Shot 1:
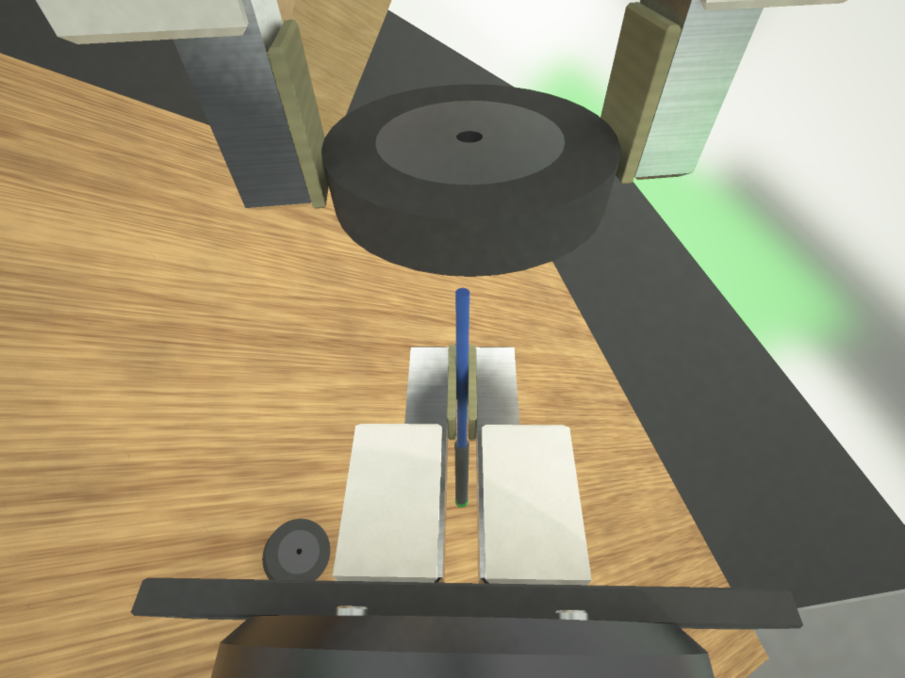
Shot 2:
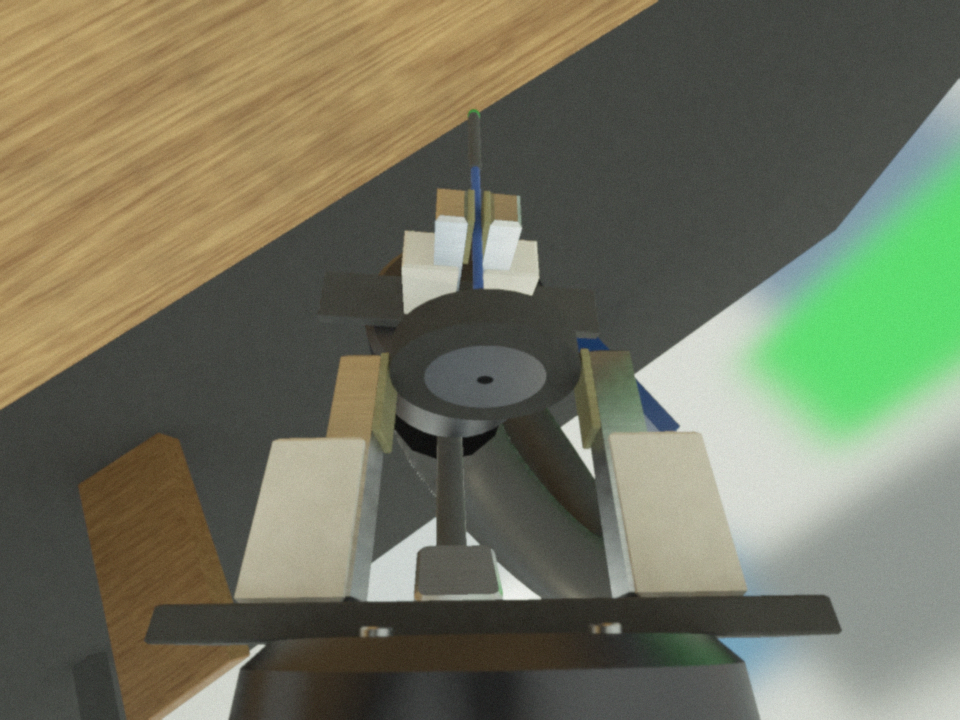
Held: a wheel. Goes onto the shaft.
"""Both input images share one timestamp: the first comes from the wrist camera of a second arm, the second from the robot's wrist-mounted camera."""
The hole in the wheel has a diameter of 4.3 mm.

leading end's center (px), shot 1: (468, 193)
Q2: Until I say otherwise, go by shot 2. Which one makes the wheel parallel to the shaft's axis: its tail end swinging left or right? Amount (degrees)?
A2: right, 0.7°
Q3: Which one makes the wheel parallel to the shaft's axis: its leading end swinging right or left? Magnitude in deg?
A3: left, 0.7°
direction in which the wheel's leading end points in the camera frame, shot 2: [-0.01, -0.84, 0.54]
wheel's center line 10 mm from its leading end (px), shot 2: (485, 379)
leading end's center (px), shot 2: (484, 346)
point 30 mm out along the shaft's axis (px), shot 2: (481, 371)
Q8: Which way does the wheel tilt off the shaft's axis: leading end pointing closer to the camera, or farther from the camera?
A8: closer
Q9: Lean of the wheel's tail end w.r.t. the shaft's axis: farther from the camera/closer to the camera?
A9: farther
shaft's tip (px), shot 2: (478, 287)
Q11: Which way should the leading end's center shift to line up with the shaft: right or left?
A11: left
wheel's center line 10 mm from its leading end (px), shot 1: (469, 137)
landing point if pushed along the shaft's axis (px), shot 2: (482, 286)
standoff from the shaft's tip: 22.3 mm
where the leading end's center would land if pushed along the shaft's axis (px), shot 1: (467, 290)
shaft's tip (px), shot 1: (462, 292)
